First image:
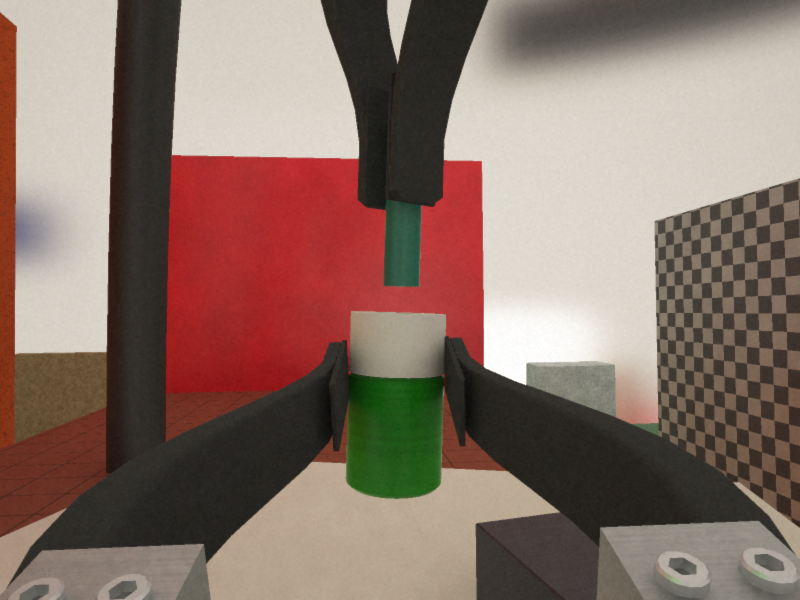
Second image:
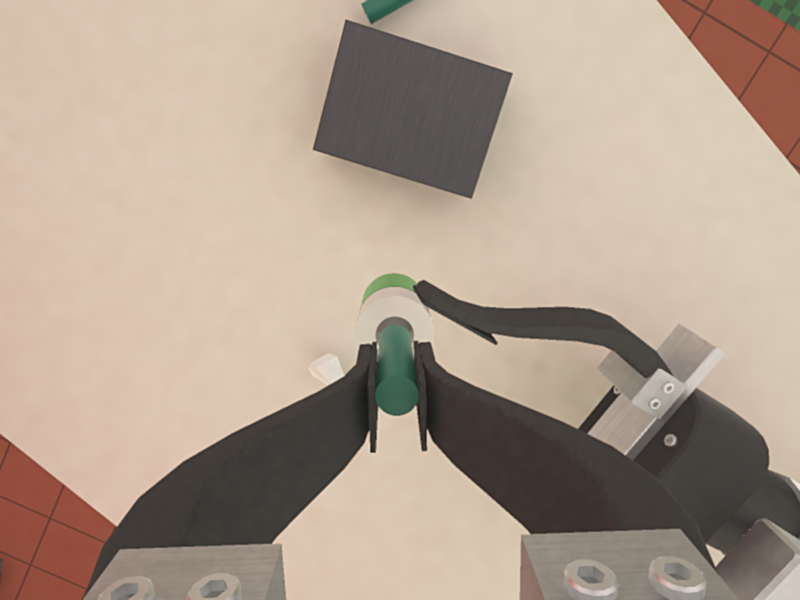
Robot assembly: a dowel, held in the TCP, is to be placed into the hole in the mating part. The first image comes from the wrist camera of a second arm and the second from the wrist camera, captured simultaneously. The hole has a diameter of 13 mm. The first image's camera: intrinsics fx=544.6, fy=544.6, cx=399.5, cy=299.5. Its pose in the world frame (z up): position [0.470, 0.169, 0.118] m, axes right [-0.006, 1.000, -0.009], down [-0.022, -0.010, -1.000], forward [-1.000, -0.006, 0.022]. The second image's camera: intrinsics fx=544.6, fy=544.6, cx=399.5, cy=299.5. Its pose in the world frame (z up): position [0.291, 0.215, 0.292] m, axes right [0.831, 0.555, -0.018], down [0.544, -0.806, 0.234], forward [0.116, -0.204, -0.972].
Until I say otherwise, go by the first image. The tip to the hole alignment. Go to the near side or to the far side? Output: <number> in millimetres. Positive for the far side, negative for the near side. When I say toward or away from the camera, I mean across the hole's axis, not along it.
-0.3
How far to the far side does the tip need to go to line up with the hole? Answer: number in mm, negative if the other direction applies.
-0.3
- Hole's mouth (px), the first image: (398, 313)
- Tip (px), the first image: (401, 286)
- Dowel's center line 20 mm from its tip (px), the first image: (403, 215)
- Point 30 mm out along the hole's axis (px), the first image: (401, 206)
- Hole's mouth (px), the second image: (394, 335)
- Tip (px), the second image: (395, 339)
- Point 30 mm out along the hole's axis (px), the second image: (395, 364)
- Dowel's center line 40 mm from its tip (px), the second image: (396, 385)
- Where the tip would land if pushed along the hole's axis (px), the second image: (395, 333)
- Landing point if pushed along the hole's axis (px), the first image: (400, 313)
